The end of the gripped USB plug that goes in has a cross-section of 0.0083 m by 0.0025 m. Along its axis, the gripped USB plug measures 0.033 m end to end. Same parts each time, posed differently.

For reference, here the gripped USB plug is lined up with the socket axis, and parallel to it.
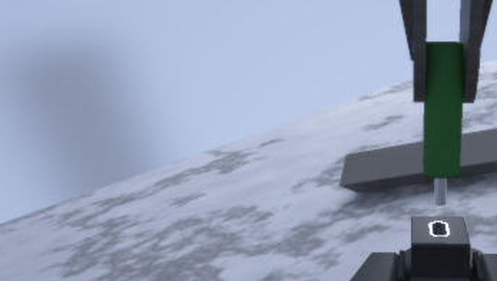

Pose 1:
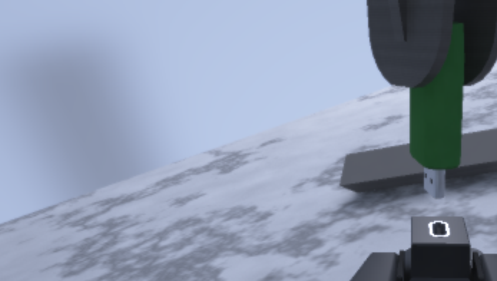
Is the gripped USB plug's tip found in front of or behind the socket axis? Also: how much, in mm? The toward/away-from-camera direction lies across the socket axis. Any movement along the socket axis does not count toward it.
In front, 8 mm
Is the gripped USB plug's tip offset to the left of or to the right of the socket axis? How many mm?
Left, 1 mm
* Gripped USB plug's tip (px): (433, 192)

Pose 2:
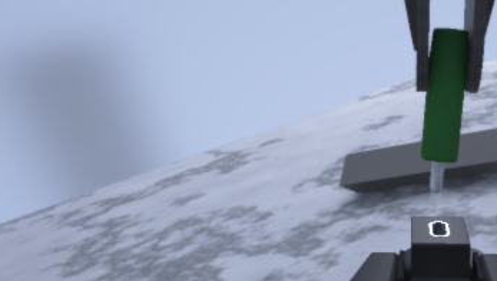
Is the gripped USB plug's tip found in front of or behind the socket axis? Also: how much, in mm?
Behind, 1 mm
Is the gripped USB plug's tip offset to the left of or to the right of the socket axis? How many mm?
Left, 1 mm
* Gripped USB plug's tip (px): (435, 189)

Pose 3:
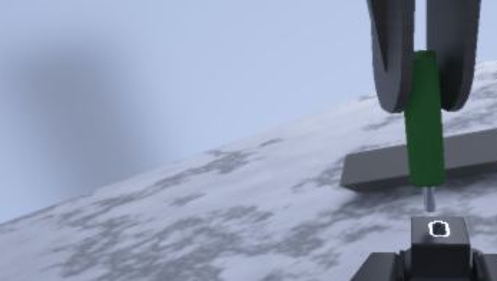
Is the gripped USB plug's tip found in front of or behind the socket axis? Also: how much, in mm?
Behind, 3 mm
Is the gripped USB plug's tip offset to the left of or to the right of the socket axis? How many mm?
Left, 2 mm
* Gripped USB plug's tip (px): (430, 205)

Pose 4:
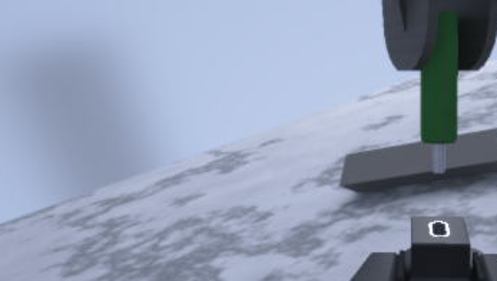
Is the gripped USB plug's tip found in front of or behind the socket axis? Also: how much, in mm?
Behind, 5 mm
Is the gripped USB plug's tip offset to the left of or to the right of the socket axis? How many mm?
0 mm
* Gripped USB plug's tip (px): (439, 170)

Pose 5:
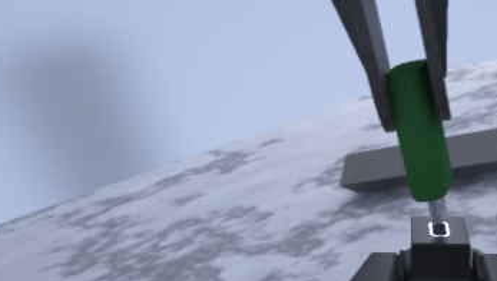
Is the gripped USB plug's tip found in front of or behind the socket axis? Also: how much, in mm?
In front, 1 mm
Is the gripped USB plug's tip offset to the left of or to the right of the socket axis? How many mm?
0 mm
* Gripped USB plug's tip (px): (439, 217)

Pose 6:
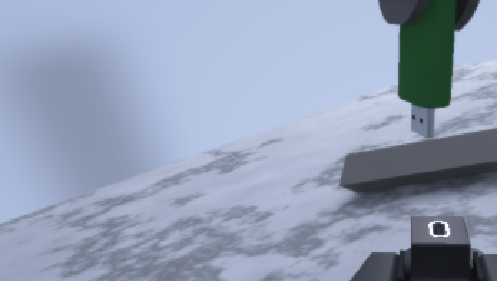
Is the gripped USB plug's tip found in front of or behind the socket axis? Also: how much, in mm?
Behind, 3 mm
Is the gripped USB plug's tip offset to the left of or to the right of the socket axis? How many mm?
Left, 4 mm
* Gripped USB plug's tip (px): (422, 133)

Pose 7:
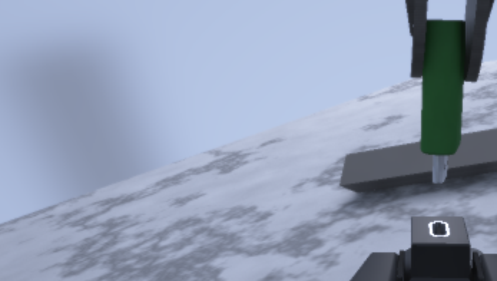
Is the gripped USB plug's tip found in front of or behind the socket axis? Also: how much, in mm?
Behind, 3 mm
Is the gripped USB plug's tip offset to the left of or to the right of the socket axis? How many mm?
0 mm
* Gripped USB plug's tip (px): (439, 179)
